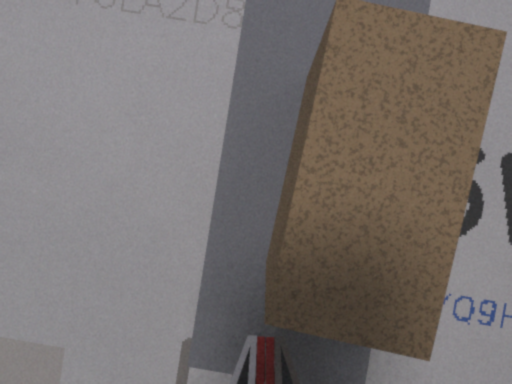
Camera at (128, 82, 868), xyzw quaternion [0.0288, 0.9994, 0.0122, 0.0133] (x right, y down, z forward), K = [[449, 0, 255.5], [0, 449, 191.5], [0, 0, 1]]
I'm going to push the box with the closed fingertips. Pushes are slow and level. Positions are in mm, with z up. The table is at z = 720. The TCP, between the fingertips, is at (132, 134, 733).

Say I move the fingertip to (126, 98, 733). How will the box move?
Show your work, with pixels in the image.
The push goes from (265, 352) to (278, 231).
In the image, it goes mostly up.
The center of mass is at (351, 180). Projected to the push's height, it's at (339, 180).
The push's line passes left of the center of mass.
Pushing up, left of the center of mass, turns it clockwise.
Answer: It slides, and turns clockwise by about 10° (seen from above).

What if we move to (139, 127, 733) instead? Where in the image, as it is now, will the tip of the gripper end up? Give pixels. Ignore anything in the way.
(240, 331)

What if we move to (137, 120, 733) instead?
(246, 306)
